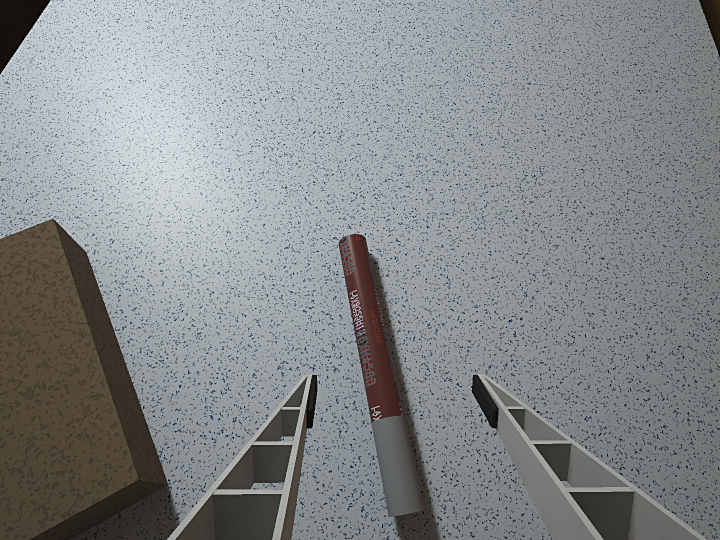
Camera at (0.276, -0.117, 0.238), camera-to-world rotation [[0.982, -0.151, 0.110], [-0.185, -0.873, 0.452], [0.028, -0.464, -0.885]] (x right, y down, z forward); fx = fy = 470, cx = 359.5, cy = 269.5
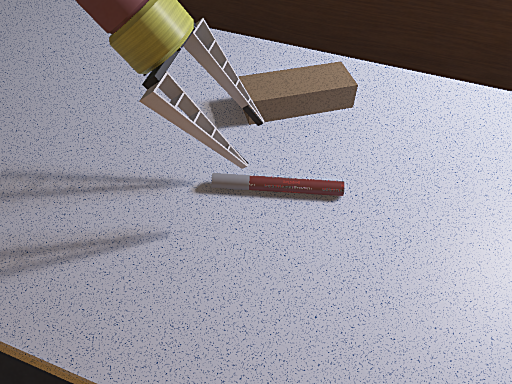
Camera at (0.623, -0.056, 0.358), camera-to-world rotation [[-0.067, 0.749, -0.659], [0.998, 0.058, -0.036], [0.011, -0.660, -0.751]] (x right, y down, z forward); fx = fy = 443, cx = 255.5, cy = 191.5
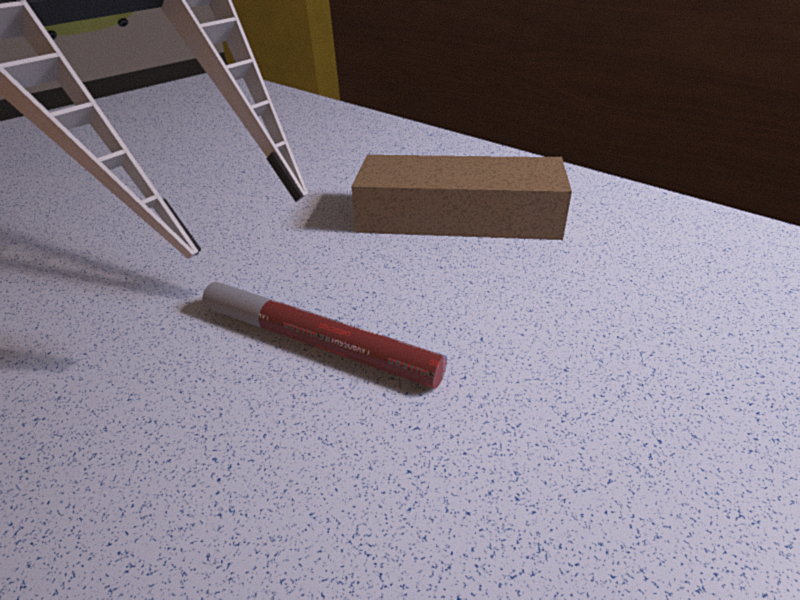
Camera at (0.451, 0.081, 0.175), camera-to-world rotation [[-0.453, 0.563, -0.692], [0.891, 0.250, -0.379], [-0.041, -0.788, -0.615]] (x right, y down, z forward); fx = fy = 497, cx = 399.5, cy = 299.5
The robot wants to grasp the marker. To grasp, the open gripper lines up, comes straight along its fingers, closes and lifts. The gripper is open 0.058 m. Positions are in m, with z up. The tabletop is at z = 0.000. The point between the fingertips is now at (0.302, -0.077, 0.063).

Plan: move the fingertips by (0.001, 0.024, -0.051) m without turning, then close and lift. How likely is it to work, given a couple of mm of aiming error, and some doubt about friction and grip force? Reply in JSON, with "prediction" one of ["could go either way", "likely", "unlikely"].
{"prediction": "could go either way"}
